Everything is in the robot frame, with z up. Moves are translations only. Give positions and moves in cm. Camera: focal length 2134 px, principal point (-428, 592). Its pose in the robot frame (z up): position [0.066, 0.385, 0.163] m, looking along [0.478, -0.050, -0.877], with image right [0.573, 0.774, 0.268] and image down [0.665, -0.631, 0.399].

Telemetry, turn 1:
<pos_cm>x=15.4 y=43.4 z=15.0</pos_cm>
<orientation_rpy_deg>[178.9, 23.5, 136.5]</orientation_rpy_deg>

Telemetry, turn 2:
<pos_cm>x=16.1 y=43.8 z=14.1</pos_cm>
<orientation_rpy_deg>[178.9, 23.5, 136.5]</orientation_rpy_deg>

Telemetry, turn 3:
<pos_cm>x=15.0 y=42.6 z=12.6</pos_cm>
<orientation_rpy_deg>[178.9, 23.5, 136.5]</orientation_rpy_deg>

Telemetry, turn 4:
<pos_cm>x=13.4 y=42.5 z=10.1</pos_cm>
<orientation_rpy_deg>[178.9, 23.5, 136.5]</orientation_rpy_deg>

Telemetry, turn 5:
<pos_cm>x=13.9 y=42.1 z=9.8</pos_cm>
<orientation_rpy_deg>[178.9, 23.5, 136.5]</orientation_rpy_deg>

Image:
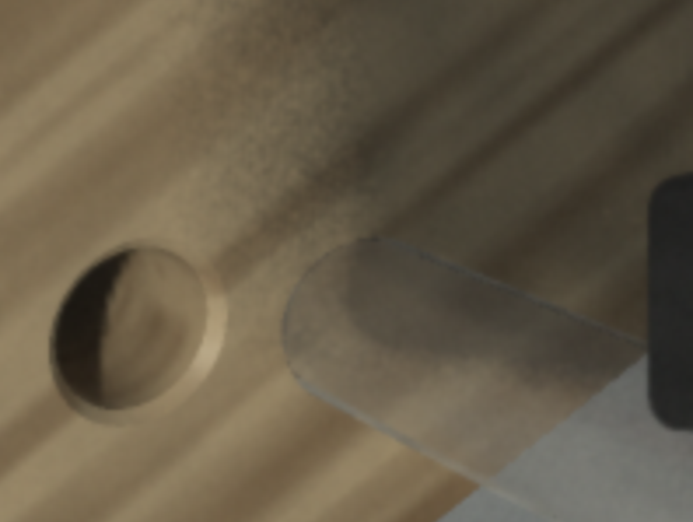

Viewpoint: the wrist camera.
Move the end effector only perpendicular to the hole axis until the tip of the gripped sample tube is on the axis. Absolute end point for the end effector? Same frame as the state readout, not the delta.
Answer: x=14.1 y=41.5 z=9.8
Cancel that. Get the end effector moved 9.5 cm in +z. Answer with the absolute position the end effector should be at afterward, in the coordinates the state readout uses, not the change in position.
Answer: x=13.9 y=42.1 z=19.3
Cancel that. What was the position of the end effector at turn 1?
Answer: x=15.4 y=43.4 z=15.0
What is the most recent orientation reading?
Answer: [178.9, 23.5, 136.5]
